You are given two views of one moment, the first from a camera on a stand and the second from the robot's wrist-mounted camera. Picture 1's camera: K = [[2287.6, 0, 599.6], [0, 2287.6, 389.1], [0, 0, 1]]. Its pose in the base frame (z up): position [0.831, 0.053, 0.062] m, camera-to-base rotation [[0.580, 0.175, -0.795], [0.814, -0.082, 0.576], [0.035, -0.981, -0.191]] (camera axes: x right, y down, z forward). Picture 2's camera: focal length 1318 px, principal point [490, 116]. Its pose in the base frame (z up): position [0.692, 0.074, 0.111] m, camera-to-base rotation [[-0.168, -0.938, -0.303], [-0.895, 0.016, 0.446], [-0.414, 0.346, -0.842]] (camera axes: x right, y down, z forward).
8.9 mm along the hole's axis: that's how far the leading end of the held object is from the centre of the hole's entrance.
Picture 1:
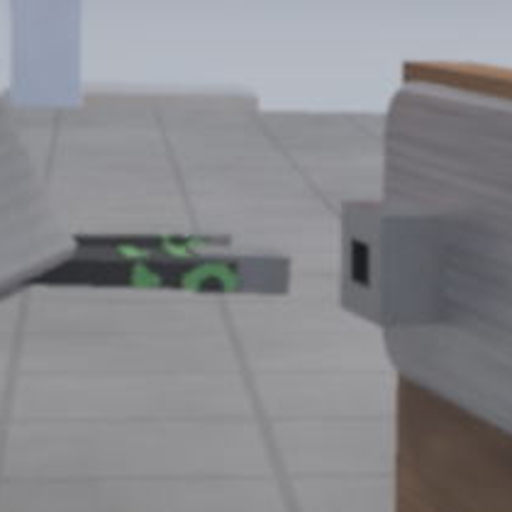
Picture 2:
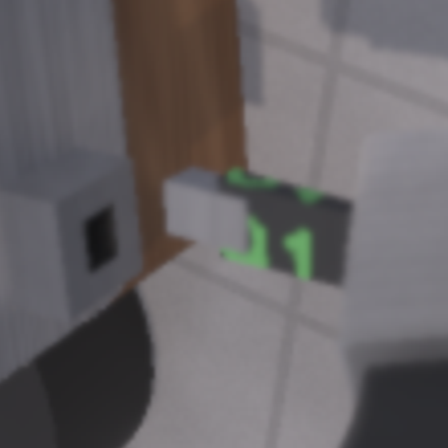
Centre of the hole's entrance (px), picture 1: [360, 263]
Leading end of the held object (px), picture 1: [282, 270]
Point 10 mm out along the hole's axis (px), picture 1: [251, 265]
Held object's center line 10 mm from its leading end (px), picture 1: [167, 268]
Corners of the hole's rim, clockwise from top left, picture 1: [351, 237], [369, 245], [369, 288], [350, 280]
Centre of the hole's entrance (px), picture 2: [101, 239]
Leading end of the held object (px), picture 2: [178, 199]
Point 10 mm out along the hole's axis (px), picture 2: [197, 263]
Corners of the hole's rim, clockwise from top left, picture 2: [82, 221], [113, 202], [119, 256], [89, 276]
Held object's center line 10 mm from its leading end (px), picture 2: [279, 226]
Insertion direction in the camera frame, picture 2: [-0.91, -0.17, 0.38]
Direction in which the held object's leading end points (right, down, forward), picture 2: [-0.89, -0.18, 0.42]
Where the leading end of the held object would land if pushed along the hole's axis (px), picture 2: [91, 179]
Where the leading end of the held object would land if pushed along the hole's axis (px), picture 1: [381, 268]
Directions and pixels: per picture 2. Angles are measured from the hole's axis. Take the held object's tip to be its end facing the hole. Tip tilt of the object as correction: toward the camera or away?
As correction, the tip should be tilted 2° toward the camera.
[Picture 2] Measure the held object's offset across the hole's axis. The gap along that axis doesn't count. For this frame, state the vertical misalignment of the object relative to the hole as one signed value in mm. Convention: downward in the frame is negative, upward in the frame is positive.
+4.7 mm
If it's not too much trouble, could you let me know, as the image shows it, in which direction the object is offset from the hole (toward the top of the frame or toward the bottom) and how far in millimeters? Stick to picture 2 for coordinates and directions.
Toward the top of the frame, 4.7 mm
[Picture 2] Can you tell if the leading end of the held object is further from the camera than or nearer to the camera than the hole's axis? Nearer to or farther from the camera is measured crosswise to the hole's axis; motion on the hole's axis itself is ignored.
Nearer
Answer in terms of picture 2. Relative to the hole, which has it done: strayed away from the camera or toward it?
toward
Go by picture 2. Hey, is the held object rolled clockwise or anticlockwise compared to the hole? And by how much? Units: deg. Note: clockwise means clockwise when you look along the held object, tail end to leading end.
3 degrees clockwise
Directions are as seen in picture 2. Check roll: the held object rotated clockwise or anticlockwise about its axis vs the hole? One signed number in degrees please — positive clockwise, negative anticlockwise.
3
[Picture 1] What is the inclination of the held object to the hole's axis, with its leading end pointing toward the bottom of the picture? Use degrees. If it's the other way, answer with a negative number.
3
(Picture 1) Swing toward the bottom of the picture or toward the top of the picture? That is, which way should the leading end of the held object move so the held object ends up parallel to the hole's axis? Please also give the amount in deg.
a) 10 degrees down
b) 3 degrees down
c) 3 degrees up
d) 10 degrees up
c
